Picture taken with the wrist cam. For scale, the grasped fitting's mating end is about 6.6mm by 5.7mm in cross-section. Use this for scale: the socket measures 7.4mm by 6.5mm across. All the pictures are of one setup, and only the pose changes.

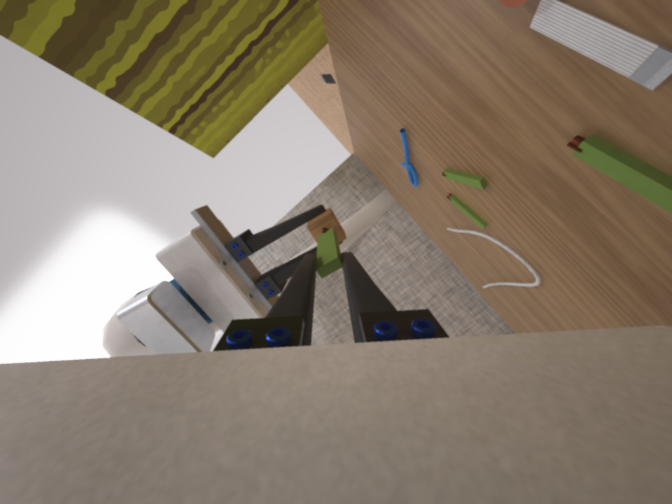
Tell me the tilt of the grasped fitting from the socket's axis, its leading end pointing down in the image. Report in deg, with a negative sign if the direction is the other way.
0

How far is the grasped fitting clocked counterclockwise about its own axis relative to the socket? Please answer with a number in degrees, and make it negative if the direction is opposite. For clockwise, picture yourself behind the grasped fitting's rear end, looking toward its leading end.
0

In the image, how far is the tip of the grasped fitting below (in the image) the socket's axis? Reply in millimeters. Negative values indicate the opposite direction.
0
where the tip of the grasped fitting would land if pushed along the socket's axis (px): (327, 232)

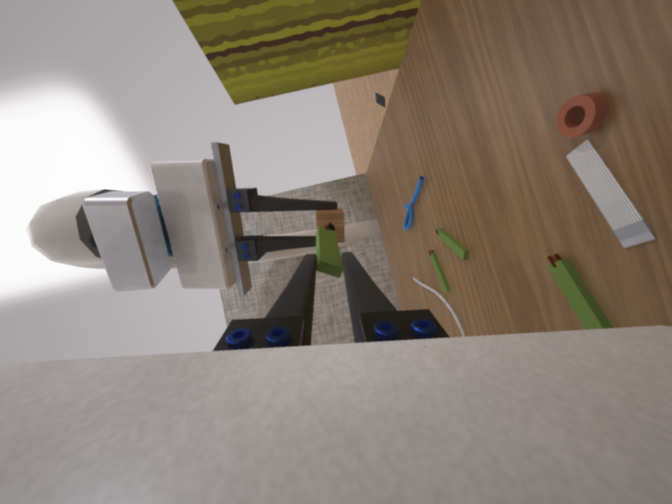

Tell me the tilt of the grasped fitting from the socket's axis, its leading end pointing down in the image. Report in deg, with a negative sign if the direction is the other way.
-3

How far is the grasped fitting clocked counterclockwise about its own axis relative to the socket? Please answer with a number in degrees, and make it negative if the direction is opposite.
-23

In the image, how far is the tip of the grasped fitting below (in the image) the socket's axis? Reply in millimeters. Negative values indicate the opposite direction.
0
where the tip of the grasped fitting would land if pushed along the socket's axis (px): (325, 228)

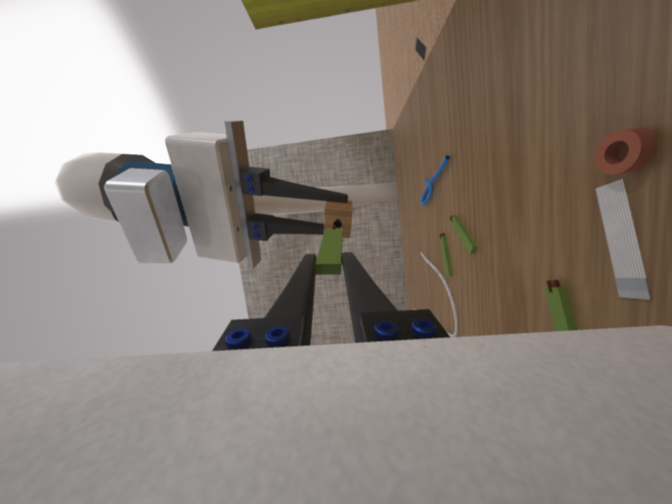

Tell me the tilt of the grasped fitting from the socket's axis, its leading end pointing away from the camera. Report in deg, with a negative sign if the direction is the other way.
+9

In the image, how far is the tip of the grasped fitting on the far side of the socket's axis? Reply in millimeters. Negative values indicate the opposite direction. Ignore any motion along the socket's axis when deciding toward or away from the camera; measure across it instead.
0
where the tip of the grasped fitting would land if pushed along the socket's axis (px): (335, 223)

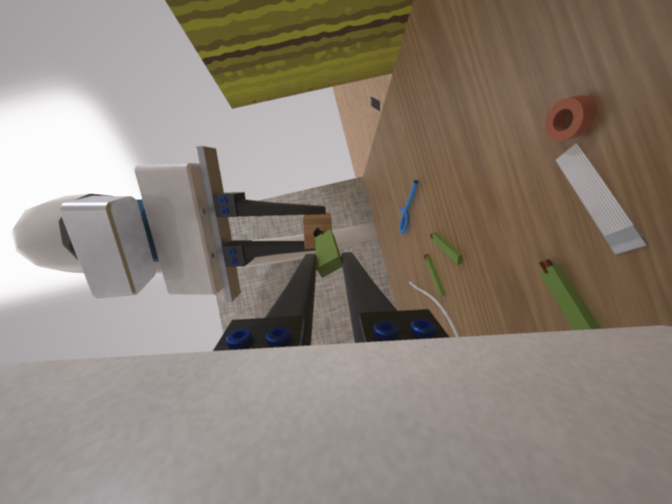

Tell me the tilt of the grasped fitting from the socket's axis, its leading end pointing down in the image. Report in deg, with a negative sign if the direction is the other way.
0

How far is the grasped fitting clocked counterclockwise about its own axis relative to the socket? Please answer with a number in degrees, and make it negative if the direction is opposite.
+27

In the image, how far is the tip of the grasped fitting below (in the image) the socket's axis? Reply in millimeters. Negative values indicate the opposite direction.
+1
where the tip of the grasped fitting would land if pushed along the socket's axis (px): (324, 234)
